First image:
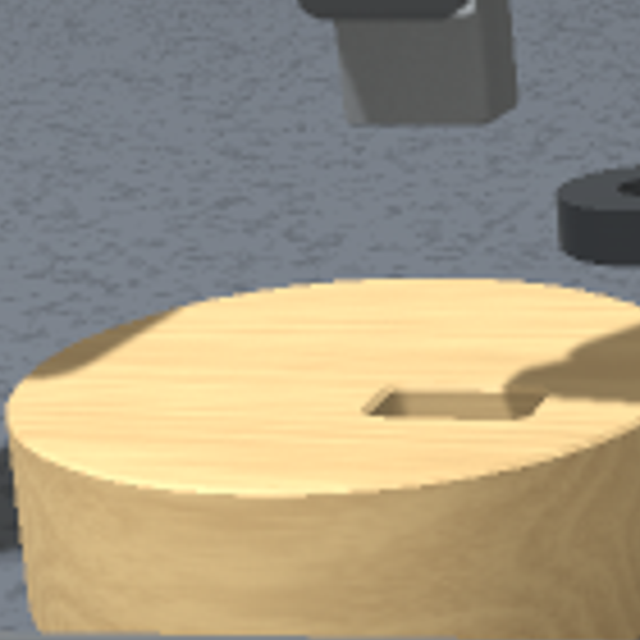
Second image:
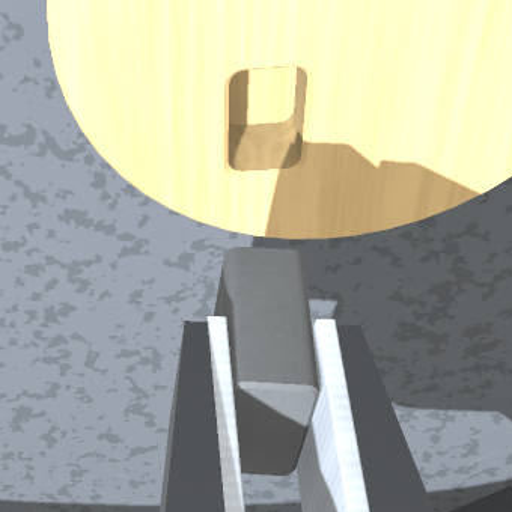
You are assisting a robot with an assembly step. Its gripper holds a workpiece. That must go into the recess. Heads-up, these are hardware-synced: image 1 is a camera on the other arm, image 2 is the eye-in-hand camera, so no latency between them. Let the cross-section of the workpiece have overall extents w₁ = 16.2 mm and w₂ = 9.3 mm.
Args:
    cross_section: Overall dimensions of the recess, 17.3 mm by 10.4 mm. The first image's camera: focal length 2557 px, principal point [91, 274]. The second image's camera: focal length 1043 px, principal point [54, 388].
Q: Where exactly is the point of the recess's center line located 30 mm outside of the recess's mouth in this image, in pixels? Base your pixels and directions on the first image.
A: [434, 124]
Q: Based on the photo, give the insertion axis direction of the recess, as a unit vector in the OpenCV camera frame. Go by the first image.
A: [0.11, 0.96, 0.25]
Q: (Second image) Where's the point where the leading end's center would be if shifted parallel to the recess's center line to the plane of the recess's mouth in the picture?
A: [238, 132]
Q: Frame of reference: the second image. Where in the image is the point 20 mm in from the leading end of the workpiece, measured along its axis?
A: [263, 424]
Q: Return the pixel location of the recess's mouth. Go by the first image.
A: [455, 401]
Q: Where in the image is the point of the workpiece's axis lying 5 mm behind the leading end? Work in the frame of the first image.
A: [427, 67]
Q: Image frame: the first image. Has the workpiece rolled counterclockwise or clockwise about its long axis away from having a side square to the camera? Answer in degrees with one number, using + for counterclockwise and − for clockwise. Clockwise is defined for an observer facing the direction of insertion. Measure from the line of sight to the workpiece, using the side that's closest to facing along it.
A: -25
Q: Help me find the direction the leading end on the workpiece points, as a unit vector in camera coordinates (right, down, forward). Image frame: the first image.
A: [0.13, 0.95, 0.27]
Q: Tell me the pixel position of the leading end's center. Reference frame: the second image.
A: [255, 294]
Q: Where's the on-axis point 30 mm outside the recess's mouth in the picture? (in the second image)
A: [286, 277]
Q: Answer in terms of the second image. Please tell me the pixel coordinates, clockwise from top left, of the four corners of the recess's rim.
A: [229, 74], [309, 68], [300, 170], [228, 175]
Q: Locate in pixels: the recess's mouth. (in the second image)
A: [266, 124]
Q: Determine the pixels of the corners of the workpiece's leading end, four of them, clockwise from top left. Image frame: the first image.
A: [346, 126], [380, 106], [518, 105], [486, 125]
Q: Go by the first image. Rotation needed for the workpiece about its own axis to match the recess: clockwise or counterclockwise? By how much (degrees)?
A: counterclockwise, 7°
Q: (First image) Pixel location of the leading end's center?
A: [432, 116]
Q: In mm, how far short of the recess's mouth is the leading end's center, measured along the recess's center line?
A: 32 mm
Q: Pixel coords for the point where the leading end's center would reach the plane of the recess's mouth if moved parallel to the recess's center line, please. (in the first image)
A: [454, 412]
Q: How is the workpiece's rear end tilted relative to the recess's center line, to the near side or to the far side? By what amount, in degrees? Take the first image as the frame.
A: near side, 1°
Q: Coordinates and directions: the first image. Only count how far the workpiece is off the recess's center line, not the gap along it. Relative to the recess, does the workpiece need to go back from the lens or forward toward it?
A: Back from the lens, 4 mm.
